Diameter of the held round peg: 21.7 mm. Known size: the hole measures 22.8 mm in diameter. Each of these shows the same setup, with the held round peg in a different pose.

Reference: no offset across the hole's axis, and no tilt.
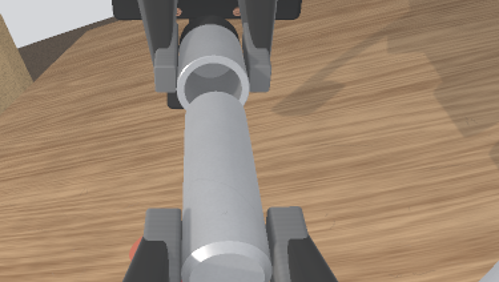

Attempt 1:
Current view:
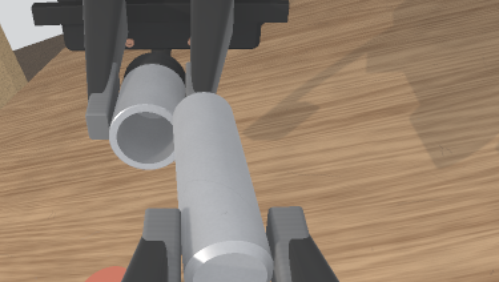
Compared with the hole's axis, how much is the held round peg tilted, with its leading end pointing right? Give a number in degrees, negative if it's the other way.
-4
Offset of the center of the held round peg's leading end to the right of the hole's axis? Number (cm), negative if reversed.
2.0
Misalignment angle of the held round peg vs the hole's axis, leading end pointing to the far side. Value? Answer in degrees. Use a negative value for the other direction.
0
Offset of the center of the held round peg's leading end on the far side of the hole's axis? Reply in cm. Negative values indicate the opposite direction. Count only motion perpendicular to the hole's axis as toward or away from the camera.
-1.3
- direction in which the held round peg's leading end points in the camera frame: [-0.06, -0.49, 0.87]

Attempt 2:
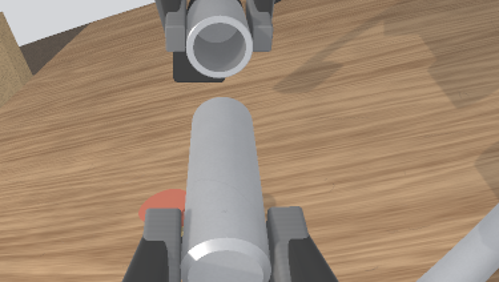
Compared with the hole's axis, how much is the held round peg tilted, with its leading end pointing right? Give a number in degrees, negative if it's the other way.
2
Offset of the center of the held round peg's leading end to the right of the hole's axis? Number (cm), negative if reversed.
-0.2
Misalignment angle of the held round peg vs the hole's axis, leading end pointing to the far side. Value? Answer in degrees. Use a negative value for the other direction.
2
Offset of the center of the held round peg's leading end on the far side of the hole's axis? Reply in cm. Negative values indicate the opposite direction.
1.0
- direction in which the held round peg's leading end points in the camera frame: [0.04, -0.46, 0.89]

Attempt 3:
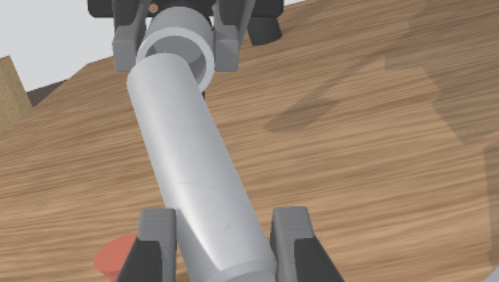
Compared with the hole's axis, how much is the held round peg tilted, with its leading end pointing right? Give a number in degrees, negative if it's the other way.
-23
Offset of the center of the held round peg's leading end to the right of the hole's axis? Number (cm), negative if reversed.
-0.5
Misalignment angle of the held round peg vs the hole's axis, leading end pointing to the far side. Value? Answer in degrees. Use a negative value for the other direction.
-20
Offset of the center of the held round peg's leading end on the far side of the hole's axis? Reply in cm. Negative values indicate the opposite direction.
-0.1
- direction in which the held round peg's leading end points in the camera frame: [-0.29, -0.71, 0.64]
